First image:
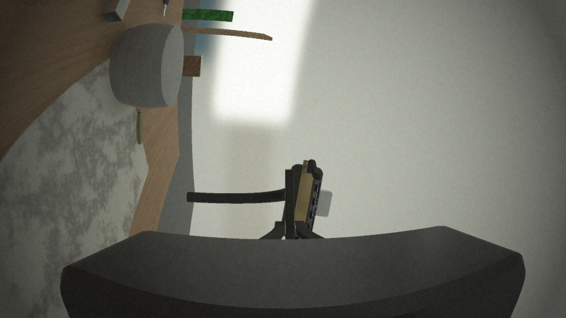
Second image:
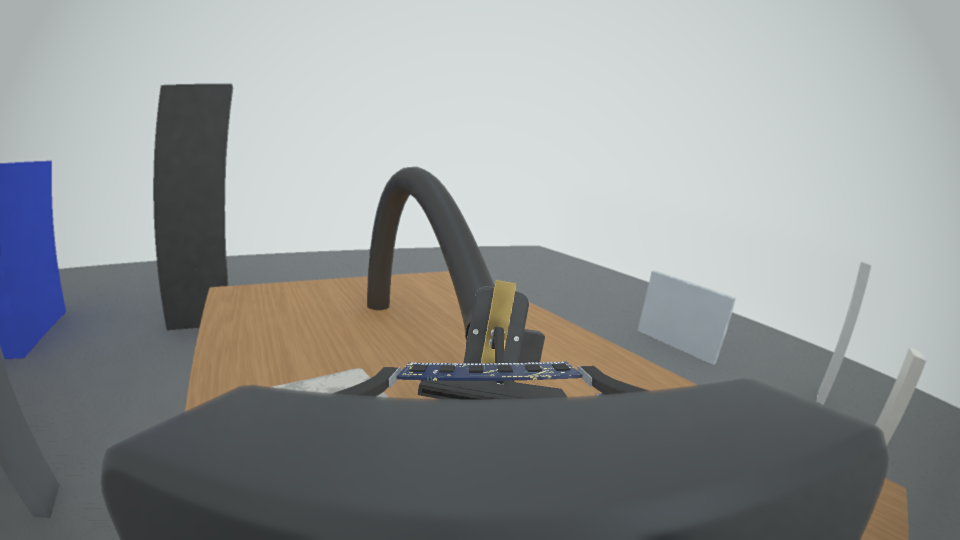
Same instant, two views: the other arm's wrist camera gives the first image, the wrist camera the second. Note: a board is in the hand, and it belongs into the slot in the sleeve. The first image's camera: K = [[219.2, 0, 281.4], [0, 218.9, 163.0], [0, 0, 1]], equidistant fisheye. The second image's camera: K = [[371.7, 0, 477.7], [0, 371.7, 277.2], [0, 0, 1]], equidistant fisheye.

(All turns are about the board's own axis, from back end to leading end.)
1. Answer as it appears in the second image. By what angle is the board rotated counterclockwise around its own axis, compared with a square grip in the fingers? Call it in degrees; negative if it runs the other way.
0
